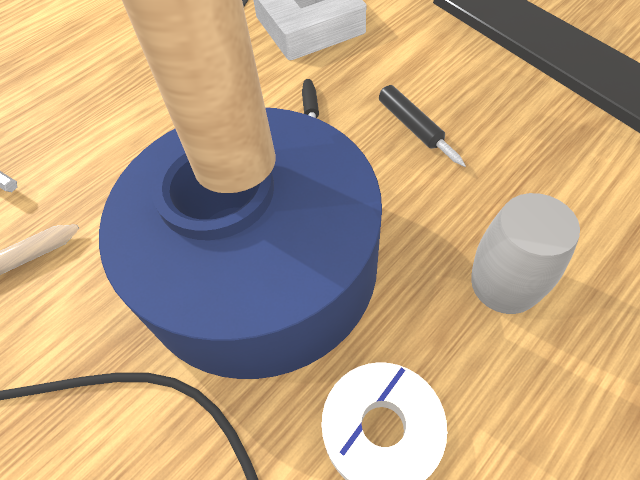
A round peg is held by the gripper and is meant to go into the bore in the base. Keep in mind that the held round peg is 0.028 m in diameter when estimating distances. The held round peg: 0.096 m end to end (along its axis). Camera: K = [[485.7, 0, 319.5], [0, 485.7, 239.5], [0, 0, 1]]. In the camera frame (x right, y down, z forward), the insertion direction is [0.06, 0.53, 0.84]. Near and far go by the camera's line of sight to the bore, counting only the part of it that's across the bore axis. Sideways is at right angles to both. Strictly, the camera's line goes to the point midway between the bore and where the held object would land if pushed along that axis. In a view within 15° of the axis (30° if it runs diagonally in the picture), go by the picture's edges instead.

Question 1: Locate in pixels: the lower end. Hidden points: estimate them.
[236, 166]
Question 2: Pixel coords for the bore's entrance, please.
[211, 180]
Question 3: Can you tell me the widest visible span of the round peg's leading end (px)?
70
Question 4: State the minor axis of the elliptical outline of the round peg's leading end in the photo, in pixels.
48
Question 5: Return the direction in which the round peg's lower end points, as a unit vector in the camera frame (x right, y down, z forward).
[0.08, 0.59, 0.80]
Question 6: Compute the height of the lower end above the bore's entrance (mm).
2.5
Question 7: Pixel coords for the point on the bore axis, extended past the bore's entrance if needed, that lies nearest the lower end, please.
[209, 175]
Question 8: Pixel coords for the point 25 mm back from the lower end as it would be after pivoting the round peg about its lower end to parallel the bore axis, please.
[218, 111]
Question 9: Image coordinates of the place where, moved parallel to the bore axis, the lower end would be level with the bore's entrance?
[237, 171]
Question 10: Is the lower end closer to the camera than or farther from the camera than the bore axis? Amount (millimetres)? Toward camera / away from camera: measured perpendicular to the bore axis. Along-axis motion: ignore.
0.3 mm farther
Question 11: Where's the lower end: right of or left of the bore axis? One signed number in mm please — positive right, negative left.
9.4
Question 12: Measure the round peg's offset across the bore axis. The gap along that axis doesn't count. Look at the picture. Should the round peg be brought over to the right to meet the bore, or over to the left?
left
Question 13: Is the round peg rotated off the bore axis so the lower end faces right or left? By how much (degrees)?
0°
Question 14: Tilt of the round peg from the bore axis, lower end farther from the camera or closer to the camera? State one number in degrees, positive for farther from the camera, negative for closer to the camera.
-4
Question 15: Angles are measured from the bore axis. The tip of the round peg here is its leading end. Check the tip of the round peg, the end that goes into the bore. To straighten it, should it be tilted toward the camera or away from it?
Away from it
